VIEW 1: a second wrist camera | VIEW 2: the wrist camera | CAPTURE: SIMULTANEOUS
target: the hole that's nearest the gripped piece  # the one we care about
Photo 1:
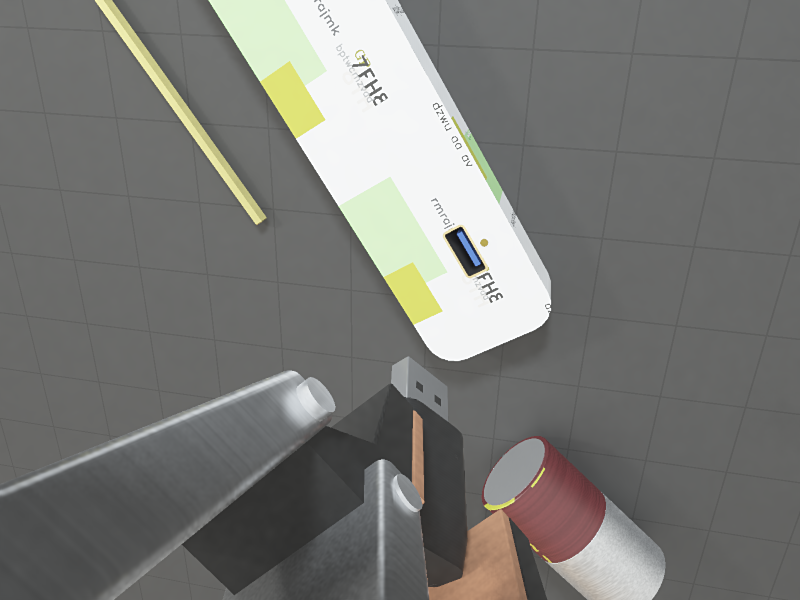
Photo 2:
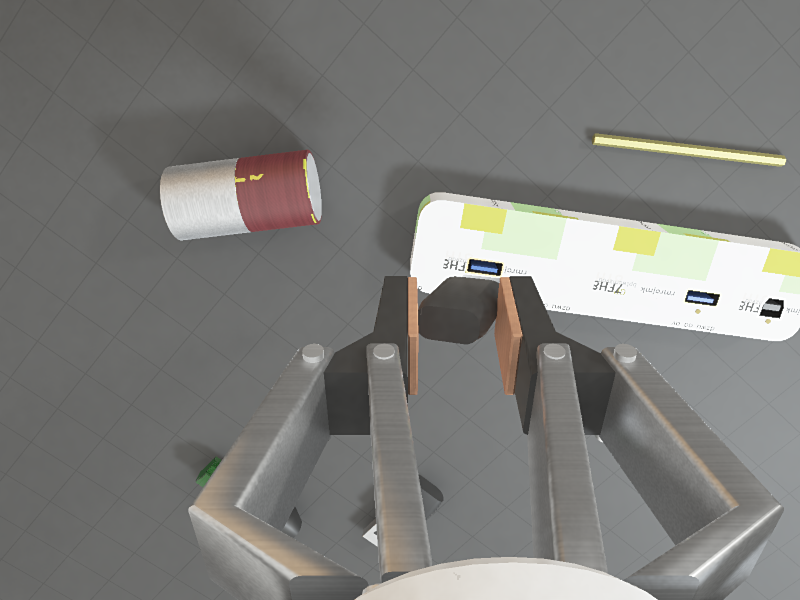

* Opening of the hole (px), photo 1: [465, 251]
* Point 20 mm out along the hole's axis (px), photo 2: [491, 286]
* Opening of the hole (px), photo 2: [485, 267]
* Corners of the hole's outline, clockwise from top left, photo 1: [443, 234], [461, 225], [486, 268], [468, 277]
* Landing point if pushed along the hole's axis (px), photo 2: [469, 242]
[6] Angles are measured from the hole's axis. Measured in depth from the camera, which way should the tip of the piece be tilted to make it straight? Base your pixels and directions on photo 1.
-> Away from the camera
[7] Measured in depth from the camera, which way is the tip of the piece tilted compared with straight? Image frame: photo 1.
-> Toward the camera
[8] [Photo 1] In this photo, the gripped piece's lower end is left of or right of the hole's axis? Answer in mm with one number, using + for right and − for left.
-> -0.6
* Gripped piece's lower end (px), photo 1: [420, 375]
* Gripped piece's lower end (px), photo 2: [482, 283]
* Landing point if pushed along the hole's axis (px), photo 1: [449, 290]
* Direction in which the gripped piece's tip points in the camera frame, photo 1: [0.03, -0.66, 0.75]
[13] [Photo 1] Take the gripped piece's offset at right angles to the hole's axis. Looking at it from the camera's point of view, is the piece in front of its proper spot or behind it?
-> behind
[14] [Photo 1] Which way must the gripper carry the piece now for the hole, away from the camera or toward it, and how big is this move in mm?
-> Toward the camera, 11.4 mm.
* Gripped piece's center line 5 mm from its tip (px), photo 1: [419, 395]
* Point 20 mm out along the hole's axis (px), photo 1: [454, 283]
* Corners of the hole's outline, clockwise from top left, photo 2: [469, 258], [503, 263], [500, 276], [466, 271]
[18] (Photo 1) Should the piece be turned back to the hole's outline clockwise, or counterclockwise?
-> clockwise
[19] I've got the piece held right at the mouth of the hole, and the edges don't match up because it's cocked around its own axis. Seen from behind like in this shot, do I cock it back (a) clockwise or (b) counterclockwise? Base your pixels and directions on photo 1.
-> a
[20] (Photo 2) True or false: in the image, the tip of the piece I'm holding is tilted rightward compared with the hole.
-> True
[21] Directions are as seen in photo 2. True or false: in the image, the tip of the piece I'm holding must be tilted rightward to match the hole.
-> False
